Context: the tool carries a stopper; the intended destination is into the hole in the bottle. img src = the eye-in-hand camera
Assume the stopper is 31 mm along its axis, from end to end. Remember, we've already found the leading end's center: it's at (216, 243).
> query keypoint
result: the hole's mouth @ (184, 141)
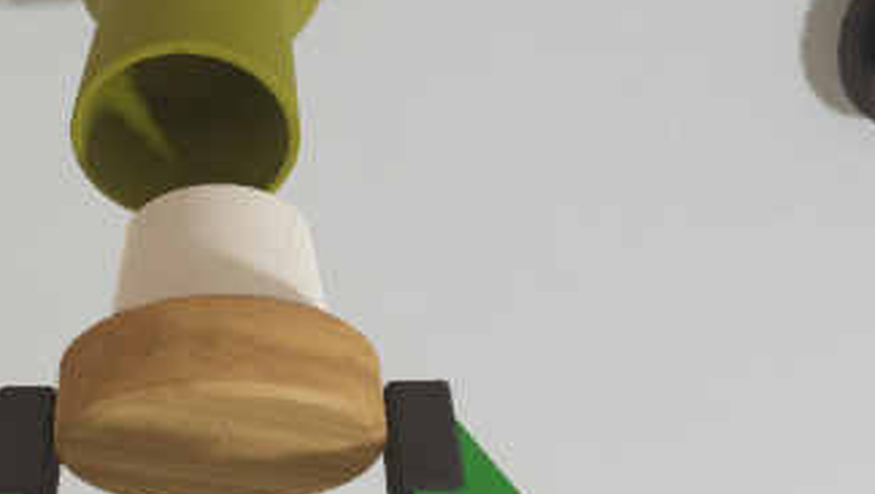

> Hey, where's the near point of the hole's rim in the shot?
(188, 53)
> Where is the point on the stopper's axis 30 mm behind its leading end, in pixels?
(220, 452)
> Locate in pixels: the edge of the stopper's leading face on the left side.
(124, 242)
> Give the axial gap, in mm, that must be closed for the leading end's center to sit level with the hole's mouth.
9.9 mm
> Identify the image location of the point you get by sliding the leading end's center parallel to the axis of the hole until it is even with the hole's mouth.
(218, 194)
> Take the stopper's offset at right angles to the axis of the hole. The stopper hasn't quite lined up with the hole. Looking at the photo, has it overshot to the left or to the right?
It has overshot to the right.
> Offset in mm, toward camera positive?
-9.3 mm
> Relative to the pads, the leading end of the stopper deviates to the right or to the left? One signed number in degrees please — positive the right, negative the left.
-1
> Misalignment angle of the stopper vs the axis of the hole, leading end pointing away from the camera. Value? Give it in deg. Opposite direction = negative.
-10
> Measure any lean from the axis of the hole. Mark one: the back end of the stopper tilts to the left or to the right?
right
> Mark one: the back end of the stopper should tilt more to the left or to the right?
left
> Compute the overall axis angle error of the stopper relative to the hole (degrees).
10°
